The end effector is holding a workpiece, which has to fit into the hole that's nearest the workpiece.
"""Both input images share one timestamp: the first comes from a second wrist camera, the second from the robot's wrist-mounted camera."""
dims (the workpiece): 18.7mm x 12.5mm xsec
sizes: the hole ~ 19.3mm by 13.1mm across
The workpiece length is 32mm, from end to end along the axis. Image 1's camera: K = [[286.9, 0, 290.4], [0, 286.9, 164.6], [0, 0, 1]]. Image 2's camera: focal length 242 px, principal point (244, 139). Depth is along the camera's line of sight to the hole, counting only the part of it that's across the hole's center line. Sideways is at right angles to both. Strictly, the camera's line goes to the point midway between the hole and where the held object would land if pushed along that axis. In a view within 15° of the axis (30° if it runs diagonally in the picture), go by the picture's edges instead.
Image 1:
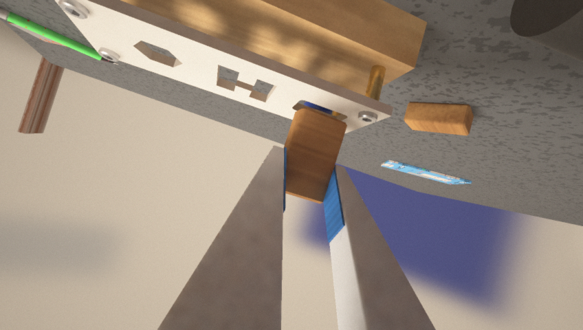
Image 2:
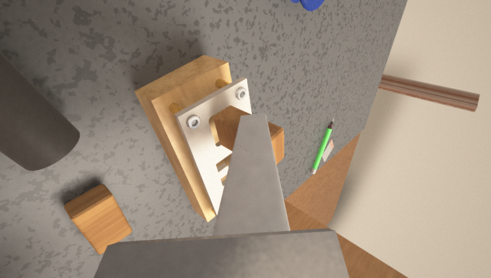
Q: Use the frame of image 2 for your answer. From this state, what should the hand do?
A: Tilt the workpiece's tail end 4.8 degrees toward the bottom of the picture and 5.0 degrees nearer to the camera, pivoting on its tip. Shift the workpiece 1.6 mm toward the bottom of the picture and 0.7 mm further from the camera. Then slide it straight in.
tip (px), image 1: (321, 116)
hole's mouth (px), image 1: (319, 112)
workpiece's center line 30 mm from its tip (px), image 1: (297, 191)
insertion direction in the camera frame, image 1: [0.25, -0.96, 0.14]
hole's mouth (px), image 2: (222, 127)
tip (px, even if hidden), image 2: (224, 125)
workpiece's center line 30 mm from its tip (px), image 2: (273, 149)
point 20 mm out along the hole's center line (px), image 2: (249, 145)
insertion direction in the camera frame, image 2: [-0.66, -0.43, 0.61]
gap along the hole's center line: 1.0 mm
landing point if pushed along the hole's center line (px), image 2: (223, 124)
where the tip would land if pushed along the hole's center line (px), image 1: (321, 114)
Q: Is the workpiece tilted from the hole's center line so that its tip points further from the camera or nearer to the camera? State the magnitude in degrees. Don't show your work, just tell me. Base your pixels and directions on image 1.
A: nearer, 5.9 degrees
